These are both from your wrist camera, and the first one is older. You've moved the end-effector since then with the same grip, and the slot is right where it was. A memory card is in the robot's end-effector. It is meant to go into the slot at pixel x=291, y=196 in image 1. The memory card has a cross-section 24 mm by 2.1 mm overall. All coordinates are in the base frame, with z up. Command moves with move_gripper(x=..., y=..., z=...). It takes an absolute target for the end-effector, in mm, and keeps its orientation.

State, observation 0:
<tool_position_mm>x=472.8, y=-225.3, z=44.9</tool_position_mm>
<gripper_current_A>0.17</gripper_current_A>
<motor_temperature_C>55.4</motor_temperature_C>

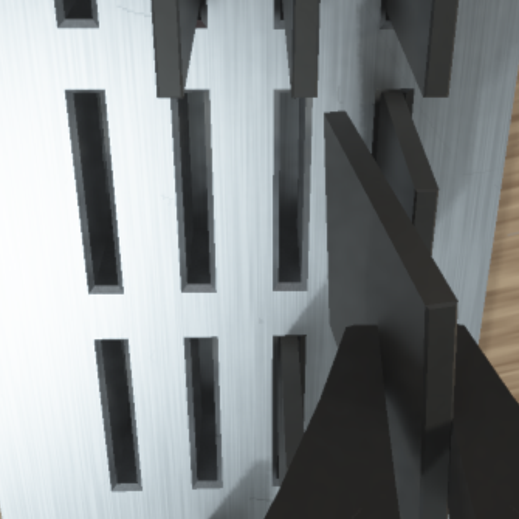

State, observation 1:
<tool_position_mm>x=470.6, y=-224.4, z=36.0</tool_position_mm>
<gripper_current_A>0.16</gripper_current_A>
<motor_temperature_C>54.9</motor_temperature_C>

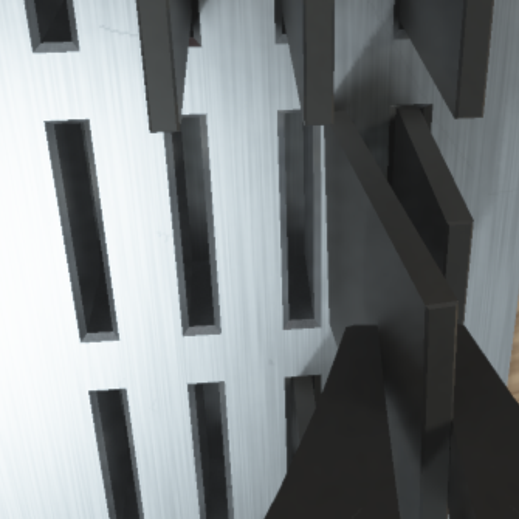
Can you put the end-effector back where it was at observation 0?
move_gripper(x=472.8, y=-225.3, z=44.9)
